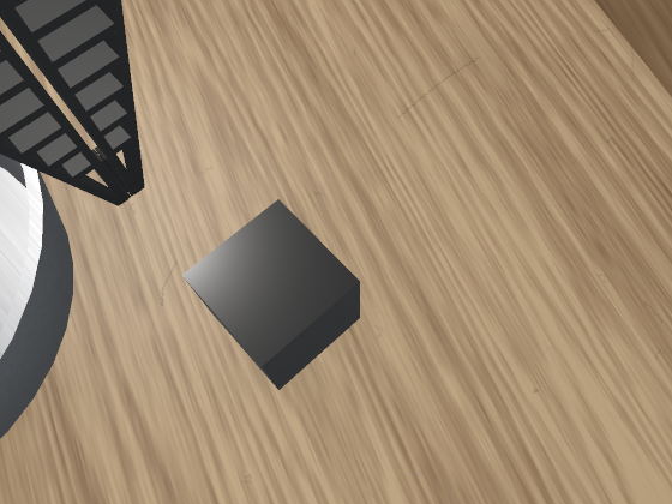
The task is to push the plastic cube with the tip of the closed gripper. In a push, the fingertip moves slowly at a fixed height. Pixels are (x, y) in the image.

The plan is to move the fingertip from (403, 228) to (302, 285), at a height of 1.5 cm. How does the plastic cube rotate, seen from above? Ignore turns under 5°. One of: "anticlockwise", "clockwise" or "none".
none
